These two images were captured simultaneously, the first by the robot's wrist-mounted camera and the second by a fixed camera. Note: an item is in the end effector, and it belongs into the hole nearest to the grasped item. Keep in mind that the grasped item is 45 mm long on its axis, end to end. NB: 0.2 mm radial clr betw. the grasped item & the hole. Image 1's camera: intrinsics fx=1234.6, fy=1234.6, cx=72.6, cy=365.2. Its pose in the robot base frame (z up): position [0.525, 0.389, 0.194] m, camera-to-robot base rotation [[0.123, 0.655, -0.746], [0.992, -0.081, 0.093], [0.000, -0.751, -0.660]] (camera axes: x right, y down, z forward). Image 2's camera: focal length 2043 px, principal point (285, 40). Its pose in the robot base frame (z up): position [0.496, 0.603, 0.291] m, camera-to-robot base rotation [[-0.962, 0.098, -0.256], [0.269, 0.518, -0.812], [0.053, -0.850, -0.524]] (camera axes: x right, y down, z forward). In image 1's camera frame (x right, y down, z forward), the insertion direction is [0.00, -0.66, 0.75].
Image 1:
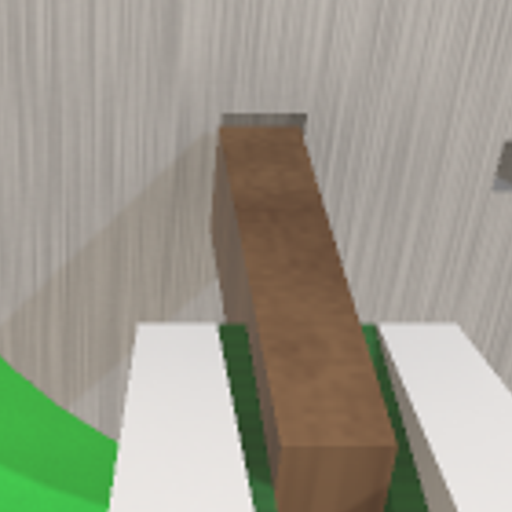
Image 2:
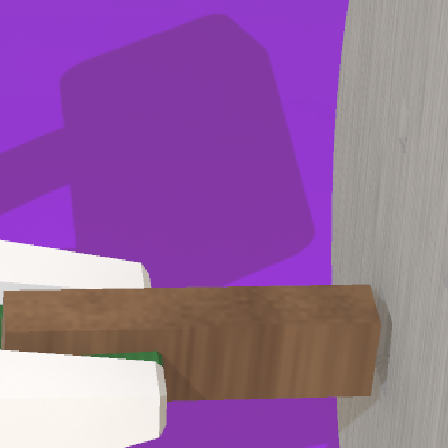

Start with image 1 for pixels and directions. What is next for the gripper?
Swing the item's rear end 3 deg farther from the camera, pivoting on its leading end. Move the item 0.7 mm right. Then guide it straight in.

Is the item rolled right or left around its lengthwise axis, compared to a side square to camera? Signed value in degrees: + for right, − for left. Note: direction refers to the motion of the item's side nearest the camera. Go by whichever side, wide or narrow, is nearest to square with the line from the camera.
+16
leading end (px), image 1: (253, 178)
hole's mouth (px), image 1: (258, 166)
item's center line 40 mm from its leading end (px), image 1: (317, 458)
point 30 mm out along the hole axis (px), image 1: (300, 369)
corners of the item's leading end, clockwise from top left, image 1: (218, 125), (300, 125), (287, 227), (210, 227)
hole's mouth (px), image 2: (382, 340)
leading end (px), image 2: (370, 340)
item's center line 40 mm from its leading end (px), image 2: (45, 347)
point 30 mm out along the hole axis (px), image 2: (139, 353)
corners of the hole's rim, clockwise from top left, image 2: (379, 281), (392, 324), (384, 398), (372, 355)
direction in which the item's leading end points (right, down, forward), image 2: [0.98, 0.01, 0.18]
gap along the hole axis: 1.4 mm
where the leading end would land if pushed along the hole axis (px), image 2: (381, 339)
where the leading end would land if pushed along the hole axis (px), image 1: (252, 170)
